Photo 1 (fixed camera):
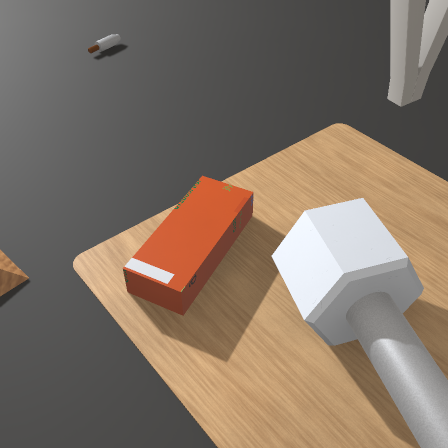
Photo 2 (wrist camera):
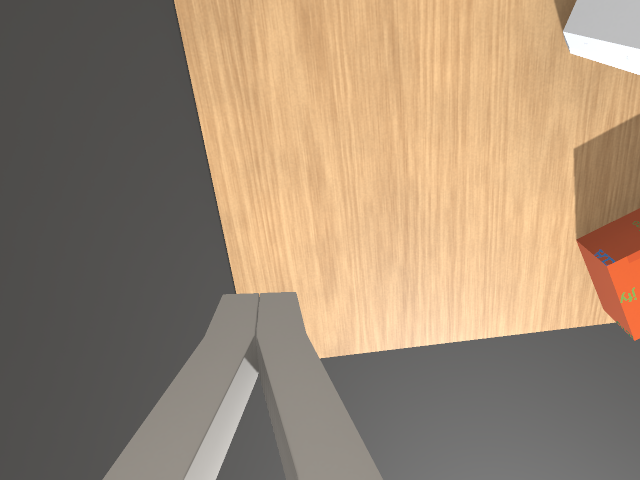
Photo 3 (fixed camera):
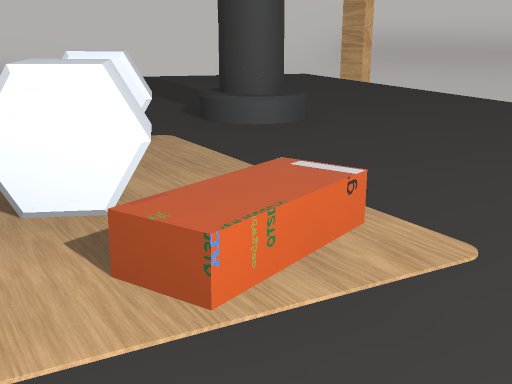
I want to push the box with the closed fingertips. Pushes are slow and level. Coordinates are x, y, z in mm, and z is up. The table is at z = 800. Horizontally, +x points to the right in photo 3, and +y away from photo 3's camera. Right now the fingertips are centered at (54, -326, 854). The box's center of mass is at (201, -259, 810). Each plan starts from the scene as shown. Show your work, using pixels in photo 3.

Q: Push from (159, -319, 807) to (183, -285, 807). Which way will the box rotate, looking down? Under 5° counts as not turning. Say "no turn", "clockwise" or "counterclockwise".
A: Center of mass: (254, 216)
Path: (71, 307) to (190, 254)
The line of the push goes through the center of mass.
That leaves almost no lever to turn it.
Answer: no turn

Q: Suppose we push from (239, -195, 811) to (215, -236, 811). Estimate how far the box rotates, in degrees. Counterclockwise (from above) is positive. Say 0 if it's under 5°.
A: Center of mass: (254, 216)
Path: (344, 171) to (293, 195)
The line of the push goes through the center of mass.
That leaves almost no lever to turn it.
Answer: 0

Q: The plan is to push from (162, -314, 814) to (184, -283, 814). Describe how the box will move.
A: Center of mass: (254, 216)
Path: (85, 270) to (194, 228)
The line of the push goes through the center of mass.
That leaves almost no lever to turn it.
Answer: It slides along with almost no turn.
